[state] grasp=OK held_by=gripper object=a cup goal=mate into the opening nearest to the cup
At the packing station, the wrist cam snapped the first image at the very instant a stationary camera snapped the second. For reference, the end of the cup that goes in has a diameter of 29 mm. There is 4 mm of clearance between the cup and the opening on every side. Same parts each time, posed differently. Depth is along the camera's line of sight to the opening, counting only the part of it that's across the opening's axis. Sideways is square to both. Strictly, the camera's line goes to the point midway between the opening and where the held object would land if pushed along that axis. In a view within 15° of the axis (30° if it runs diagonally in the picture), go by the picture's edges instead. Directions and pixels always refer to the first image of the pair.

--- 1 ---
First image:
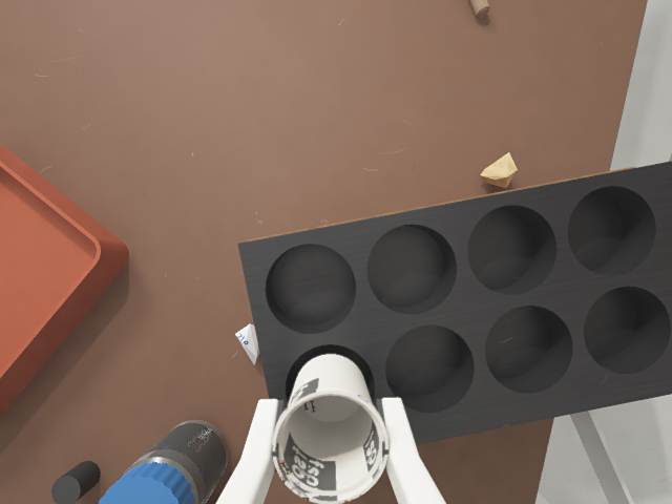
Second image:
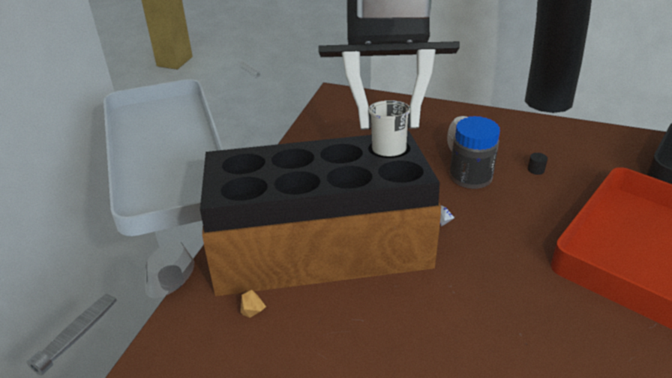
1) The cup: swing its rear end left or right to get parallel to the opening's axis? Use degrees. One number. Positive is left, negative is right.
0
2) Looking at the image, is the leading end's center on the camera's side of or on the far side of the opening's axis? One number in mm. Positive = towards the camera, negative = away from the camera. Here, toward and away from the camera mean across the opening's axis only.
0.0
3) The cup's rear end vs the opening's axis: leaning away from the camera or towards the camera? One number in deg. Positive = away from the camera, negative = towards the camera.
0
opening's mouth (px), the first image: [330, 388]
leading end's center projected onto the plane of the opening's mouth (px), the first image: [330, 388]

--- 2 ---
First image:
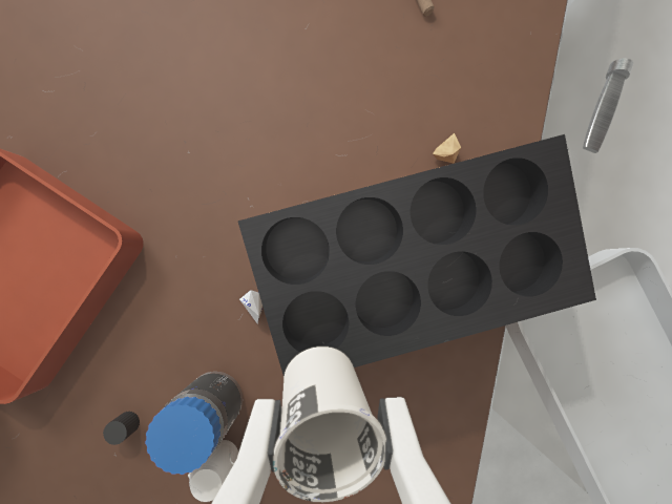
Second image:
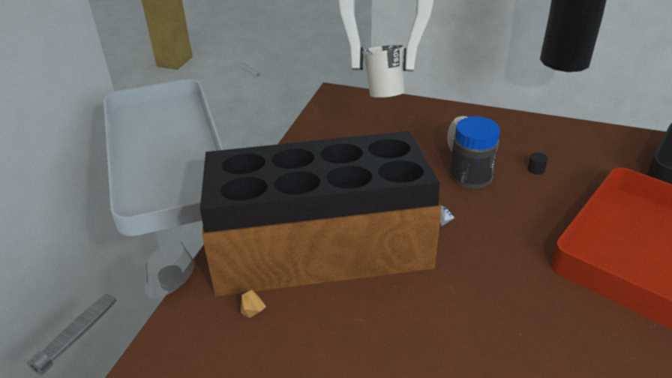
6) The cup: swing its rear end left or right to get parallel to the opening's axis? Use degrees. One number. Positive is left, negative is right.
6
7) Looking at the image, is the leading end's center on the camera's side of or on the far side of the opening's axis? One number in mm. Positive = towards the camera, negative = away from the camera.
-7.7
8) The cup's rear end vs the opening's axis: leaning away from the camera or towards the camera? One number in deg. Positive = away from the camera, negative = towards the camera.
10
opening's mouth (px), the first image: [315, 323]
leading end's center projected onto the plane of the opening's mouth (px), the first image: [319, 337]

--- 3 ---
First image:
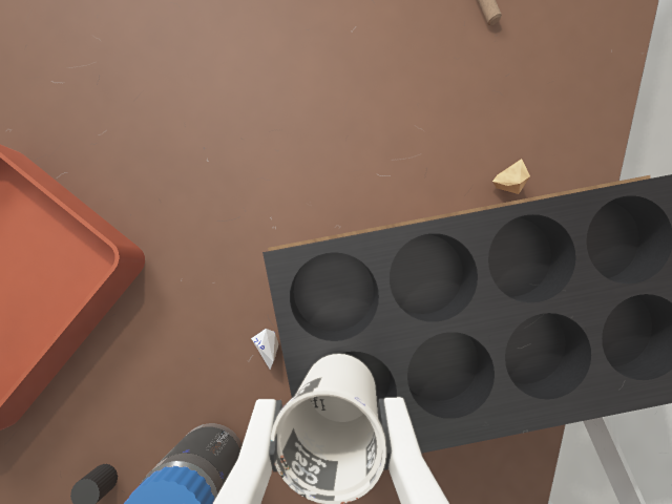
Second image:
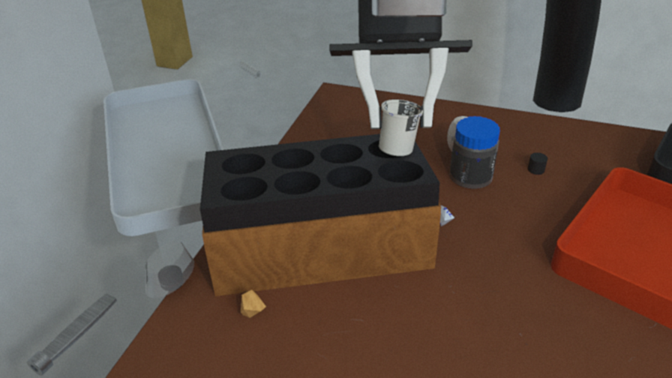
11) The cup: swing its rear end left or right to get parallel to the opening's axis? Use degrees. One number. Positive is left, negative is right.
-8
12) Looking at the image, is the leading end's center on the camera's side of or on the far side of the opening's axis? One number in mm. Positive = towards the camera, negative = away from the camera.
4.4
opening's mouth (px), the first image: [353, 394]
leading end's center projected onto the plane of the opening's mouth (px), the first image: [340, 386]

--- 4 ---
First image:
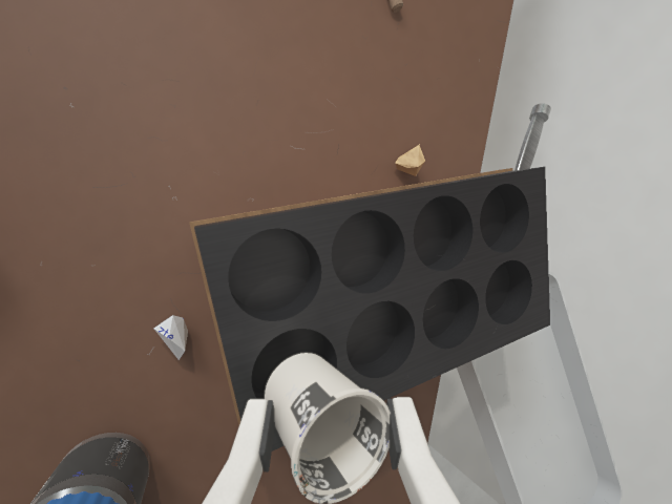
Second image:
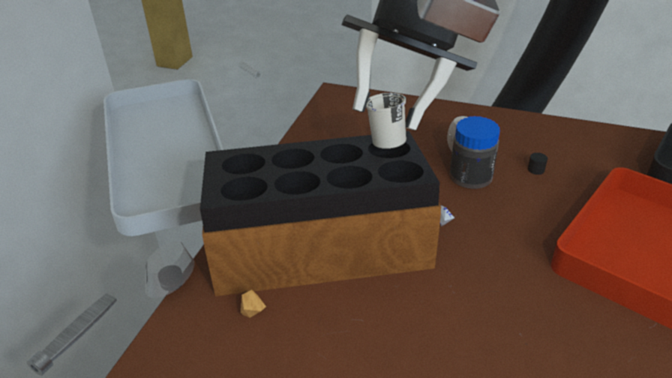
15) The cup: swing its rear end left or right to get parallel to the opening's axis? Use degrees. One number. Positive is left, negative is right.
5
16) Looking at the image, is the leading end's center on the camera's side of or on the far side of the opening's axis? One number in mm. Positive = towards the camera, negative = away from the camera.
-3.7
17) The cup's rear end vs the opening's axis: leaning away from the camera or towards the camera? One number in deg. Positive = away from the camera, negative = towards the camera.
3
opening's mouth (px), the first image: [296, 371]
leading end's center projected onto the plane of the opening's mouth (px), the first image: [296, 381]

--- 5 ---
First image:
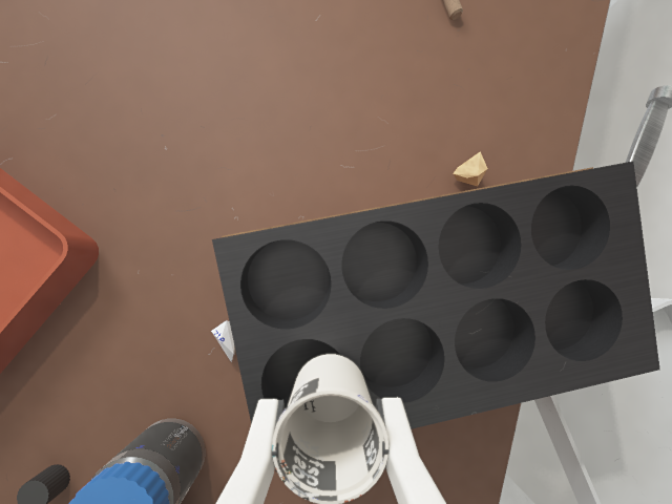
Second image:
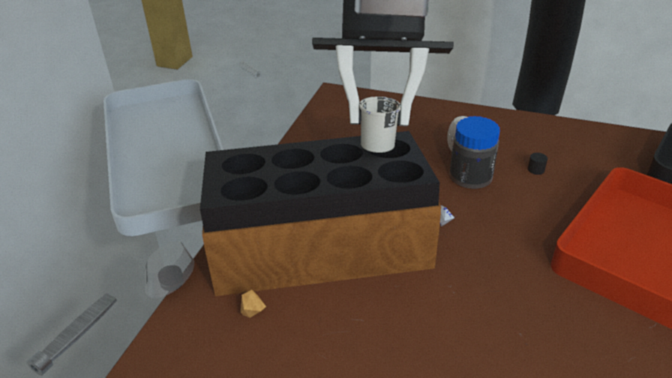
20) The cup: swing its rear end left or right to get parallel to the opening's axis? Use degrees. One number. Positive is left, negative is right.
-4
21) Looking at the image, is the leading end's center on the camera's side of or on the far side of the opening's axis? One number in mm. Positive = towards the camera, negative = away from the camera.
-2.1
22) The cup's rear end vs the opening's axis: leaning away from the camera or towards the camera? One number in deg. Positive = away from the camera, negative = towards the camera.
-1
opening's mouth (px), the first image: [306, 382]
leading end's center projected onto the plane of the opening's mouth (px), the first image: [329, 385]

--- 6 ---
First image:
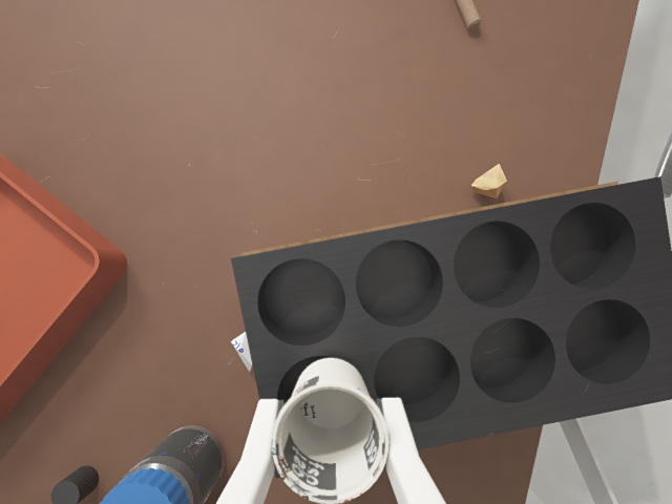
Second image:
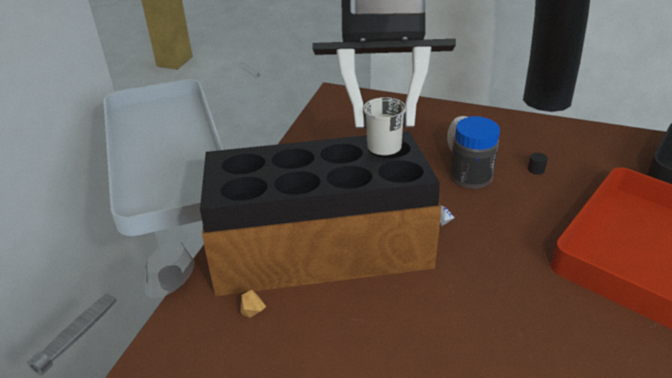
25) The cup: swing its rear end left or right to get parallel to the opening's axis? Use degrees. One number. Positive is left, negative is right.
0
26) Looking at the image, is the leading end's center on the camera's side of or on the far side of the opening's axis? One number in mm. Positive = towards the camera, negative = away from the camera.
4.5
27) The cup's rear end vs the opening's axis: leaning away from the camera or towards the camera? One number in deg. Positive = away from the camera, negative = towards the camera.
-5
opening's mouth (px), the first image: [320, 398]
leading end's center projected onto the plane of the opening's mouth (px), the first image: [330, 388]
